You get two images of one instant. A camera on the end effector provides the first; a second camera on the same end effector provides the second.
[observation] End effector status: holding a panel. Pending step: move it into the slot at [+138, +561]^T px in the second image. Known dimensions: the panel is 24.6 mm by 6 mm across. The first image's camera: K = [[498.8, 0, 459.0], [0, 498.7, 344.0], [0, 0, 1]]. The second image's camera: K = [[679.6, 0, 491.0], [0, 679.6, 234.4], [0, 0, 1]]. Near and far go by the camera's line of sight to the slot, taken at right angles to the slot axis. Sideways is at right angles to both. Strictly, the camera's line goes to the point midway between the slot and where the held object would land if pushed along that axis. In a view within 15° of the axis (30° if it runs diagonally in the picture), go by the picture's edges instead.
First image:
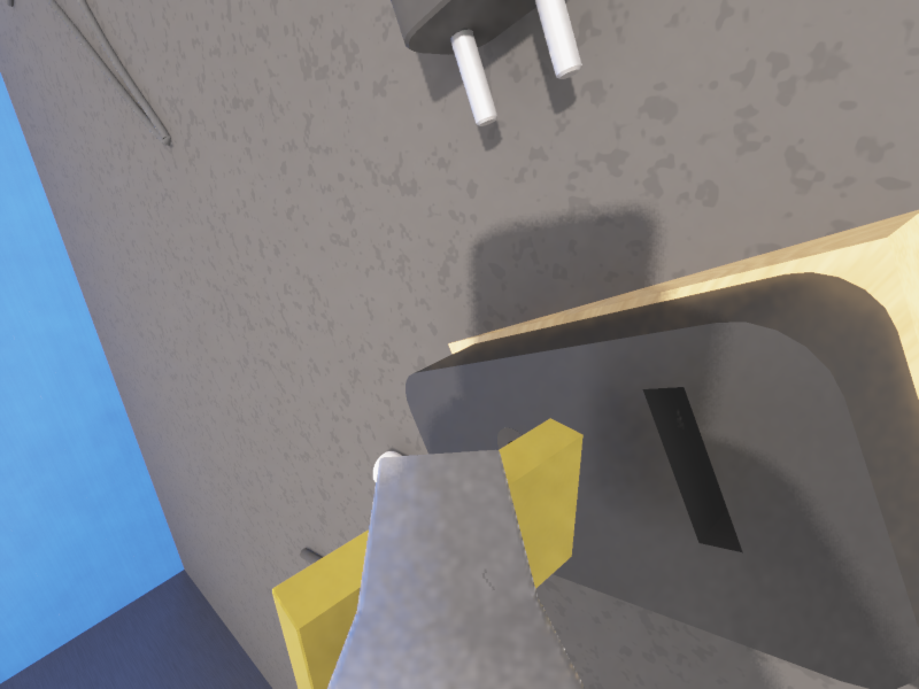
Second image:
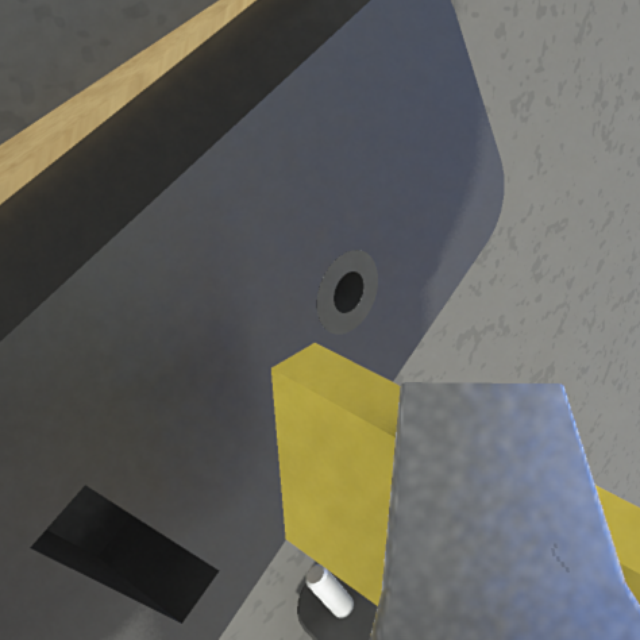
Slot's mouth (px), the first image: [691, 469]
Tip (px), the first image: [562, 489]
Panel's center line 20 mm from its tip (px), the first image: [471, 558]
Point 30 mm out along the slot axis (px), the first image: [552, 608]
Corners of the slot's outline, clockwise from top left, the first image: [642, 389], [683, 386], [743, 552], [698, 543]
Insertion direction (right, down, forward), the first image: [0.75, -0.36, 0.55]
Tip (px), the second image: [298, 443]
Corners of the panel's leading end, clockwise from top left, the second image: [269, 367], [313, 342], [322, 506], [284, 538]
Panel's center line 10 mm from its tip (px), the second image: [363, 484]
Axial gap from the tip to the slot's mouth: 8.7 mm
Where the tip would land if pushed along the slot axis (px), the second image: [247, 417]
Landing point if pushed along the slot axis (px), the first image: [595, 462]
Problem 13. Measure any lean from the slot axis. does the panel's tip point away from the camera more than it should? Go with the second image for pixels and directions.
no
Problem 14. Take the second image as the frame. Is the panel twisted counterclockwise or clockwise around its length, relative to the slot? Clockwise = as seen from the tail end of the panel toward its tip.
Clockwise
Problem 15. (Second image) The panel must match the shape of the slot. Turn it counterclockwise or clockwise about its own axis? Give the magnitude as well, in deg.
27.0 degrees counterclockwise
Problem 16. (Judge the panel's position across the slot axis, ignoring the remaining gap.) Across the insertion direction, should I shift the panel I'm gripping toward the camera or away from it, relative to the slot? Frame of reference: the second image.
I should shift it toward the camera.
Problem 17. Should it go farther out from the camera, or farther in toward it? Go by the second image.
Farther in toward the camera, 0.7 mm.
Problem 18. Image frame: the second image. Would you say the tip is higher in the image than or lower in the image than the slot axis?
Higher
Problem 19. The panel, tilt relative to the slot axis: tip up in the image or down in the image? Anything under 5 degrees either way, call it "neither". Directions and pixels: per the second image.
neither
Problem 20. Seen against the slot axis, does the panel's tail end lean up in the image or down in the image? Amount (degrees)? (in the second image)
3.2 degrees down
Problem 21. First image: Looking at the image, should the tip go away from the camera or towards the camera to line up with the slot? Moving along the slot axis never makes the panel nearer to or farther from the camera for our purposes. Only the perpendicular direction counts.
Towards
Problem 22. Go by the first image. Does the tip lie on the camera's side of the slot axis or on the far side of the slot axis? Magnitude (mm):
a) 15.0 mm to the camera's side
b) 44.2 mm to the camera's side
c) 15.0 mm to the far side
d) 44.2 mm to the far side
c
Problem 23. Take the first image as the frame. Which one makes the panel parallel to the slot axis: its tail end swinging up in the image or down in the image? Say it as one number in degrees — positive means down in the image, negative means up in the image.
1.1
